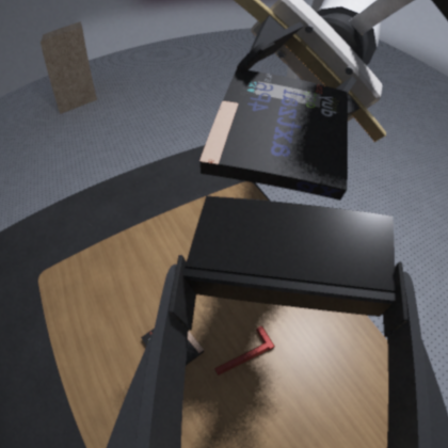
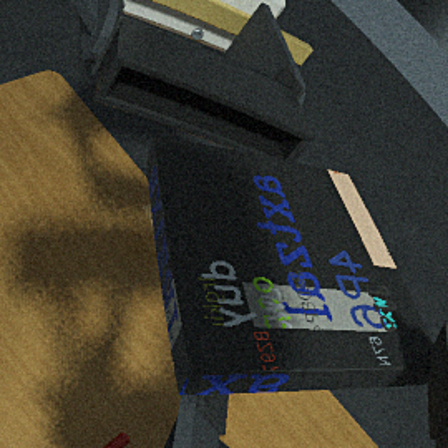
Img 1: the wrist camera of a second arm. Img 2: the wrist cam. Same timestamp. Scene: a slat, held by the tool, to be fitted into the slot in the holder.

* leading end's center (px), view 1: (272, 180)
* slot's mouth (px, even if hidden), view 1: (298, 215)
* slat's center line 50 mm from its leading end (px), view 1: (289, 92)
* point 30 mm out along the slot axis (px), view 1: (307, 148)
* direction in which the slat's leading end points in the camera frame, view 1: [-0.11, 0.93, -0.36]
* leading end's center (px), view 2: (253, 165)
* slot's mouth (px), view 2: (211, 117)
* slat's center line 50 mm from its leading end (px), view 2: (317, 346)
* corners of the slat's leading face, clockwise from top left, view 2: (154, 135), (347, 174), (335, 193), (146, 161)
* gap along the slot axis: 13.4 mm
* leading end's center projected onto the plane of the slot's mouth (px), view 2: (244, 132)
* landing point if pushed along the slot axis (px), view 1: (266, 213)
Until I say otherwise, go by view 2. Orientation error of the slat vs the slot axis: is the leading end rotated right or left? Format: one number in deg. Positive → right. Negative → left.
-2
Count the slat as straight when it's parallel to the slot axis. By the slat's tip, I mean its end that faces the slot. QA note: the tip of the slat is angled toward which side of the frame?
Left
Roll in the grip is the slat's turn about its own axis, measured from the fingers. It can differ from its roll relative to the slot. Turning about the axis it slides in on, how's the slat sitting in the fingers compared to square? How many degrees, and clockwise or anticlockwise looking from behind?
29 degrees clockwise
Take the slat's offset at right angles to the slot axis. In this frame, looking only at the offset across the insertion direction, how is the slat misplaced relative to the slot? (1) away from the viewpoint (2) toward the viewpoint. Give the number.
1
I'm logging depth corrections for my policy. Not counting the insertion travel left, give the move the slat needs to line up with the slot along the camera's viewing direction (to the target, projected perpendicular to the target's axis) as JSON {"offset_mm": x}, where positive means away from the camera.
{"offset_mm": -7.1}
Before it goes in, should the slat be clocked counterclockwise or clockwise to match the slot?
clockwise
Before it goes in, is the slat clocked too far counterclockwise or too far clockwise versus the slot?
counterclockwise
